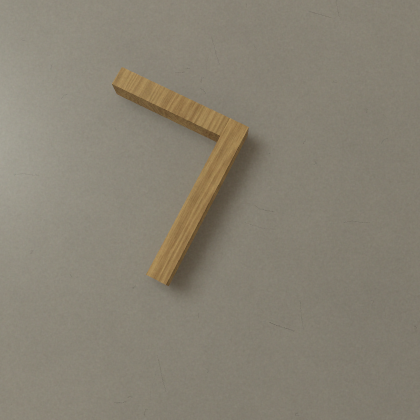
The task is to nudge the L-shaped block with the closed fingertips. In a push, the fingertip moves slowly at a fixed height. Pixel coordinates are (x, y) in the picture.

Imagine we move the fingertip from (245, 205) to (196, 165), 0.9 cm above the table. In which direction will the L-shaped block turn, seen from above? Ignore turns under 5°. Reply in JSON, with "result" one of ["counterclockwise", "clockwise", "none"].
{"result": "none"}
